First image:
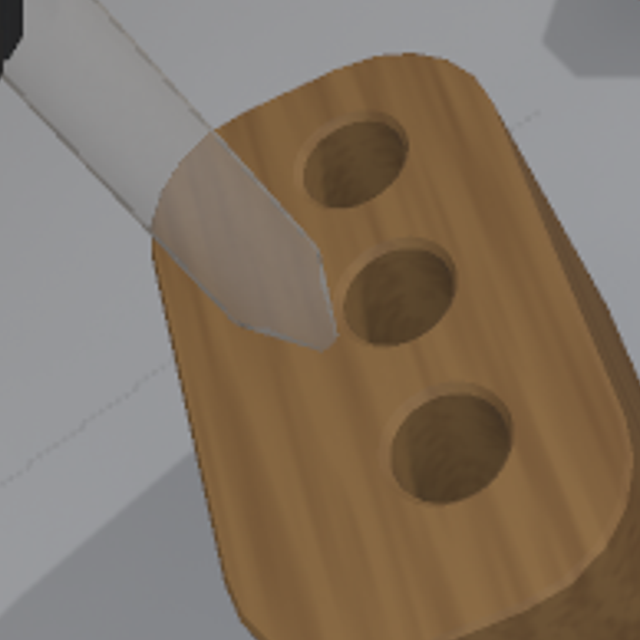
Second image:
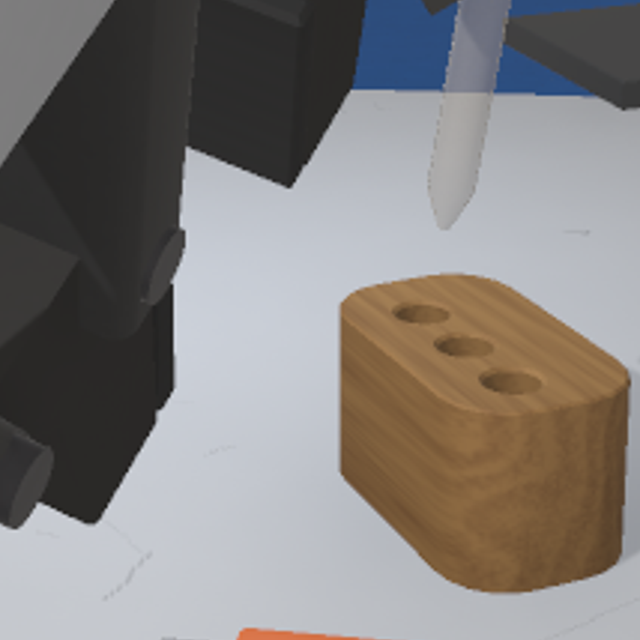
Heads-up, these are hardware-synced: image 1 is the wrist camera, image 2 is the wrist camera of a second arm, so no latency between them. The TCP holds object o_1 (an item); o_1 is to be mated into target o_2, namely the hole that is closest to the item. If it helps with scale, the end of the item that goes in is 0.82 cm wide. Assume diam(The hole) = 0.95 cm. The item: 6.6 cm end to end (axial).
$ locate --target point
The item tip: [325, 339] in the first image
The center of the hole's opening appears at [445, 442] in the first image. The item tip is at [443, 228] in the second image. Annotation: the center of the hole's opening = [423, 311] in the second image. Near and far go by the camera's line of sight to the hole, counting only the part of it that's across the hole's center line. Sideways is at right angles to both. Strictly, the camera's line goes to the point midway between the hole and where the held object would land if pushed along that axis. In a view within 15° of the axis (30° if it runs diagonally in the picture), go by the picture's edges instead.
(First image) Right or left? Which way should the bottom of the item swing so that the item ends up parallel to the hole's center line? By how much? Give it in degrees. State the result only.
6° left
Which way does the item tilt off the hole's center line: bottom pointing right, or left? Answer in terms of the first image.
right
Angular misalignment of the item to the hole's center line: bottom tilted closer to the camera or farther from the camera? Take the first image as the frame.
closer
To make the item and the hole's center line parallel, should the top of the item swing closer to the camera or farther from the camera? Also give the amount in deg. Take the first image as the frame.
7° closer
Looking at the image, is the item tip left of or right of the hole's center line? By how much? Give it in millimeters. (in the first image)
3.0 mm left
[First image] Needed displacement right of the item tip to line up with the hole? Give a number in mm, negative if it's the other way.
3.0
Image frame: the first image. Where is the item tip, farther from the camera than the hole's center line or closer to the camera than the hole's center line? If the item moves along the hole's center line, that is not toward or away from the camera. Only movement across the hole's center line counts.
farther
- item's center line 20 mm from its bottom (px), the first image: [175, 175]
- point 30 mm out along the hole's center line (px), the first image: [288, 212]
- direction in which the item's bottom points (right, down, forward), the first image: [0.59, 0.66, 0.47]
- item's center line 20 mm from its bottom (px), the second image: [463, 119]
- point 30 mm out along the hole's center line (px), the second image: [424, 148]
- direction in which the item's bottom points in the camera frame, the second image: [-0.12, 0.92, 0.38]
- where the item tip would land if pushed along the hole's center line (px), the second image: [442, 310]
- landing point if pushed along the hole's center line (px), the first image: [403, 449]
